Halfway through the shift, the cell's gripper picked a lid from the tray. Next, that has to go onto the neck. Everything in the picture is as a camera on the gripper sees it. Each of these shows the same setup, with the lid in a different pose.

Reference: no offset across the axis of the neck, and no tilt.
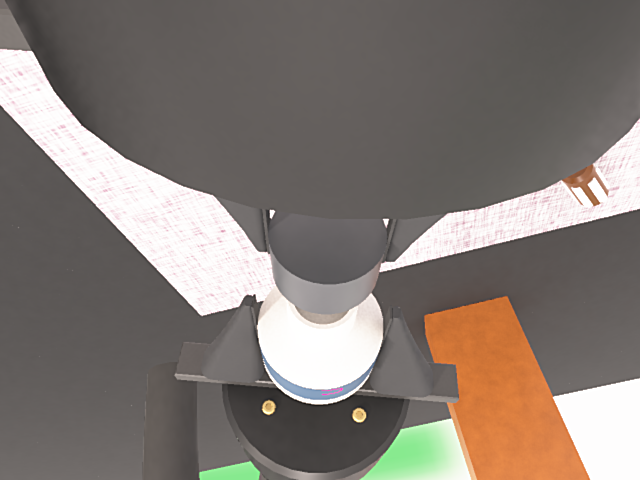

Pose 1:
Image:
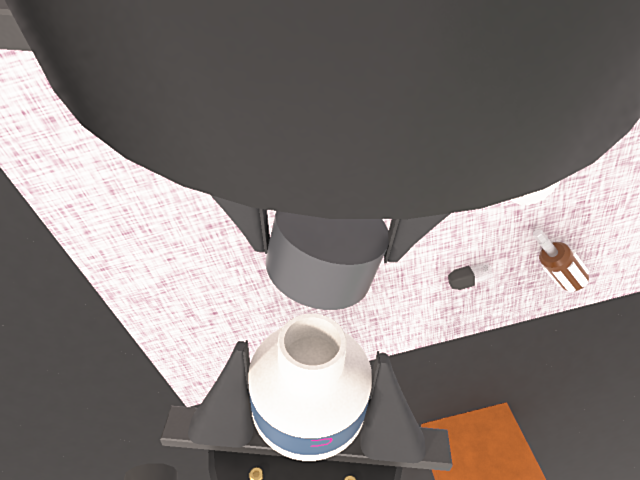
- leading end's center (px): (318, 269)
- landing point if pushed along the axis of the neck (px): (314, 340)

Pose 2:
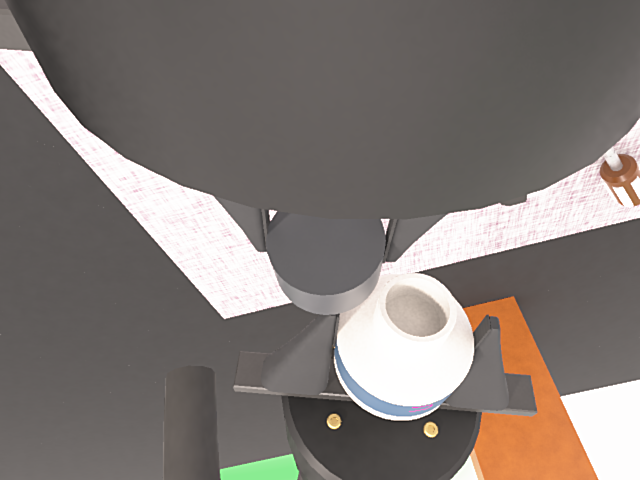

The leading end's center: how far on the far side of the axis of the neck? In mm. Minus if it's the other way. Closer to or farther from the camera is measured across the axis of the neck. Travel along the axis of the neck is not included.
0.8
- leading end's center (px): (327, 263)
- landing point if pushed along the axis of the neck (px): (326, 279)

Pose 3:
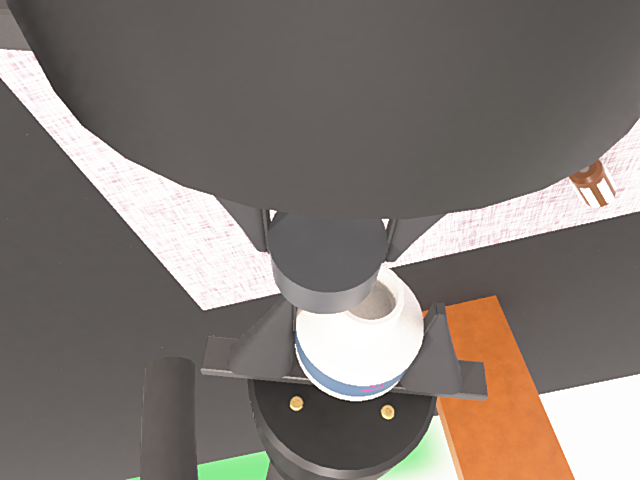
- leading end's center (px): (324, 264)
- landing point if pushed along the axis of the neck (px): (321, 288)

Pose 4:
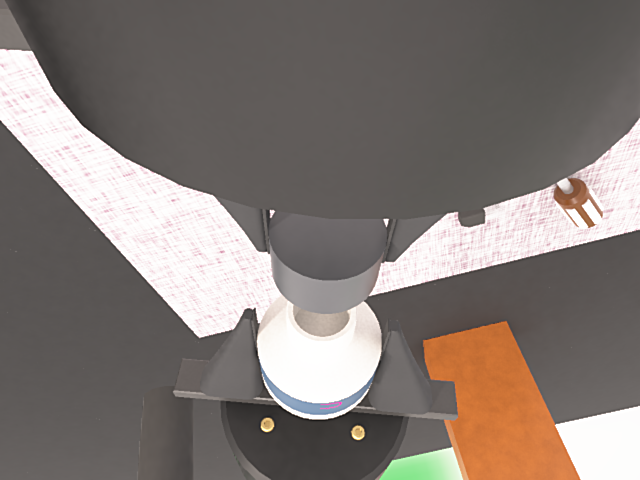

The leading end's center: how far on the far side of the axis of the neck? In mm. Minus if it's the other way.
0.7
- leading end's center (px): (325, 266)
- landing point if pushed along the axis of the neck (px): (321, 307)

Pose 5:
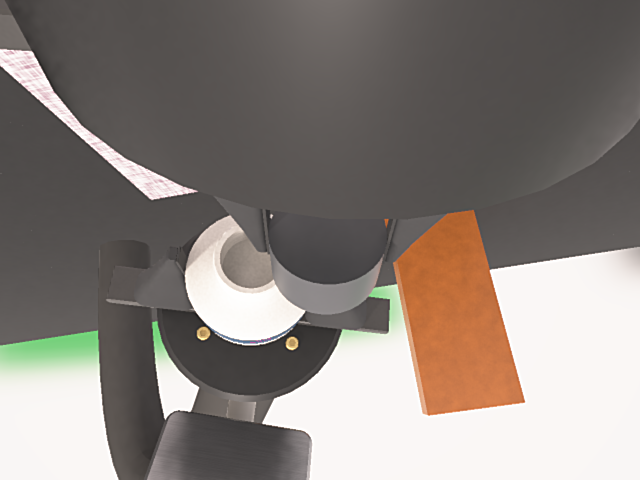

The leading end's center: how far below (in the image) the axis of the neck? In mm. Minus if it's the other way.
3.8
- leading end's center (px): (325, 266)
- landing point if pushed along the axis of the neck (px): (321, 273)

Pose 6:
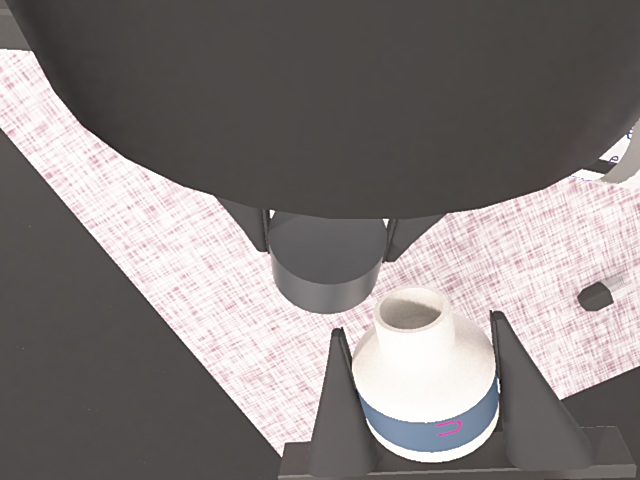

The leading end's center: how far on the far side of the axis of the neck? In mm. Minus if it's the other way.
1.5
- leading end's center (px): (325, 266)
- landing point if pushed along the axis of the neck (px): (340, 319)

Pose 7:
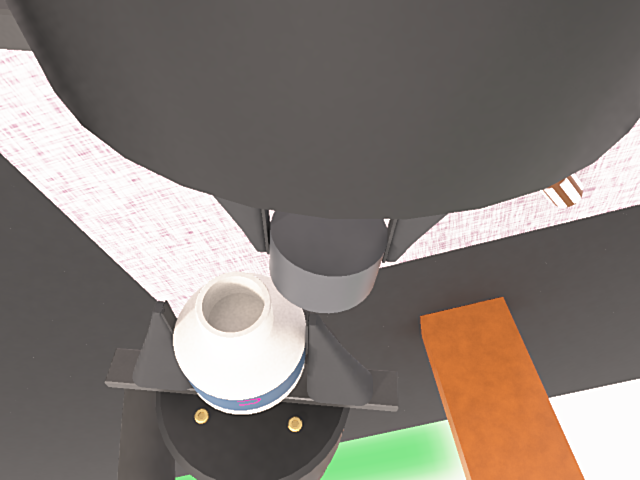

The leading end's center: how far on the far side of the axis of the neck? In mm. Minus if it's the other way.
0.5
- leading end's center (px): (322, 267)
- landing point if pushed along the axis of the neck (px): (320, 292)
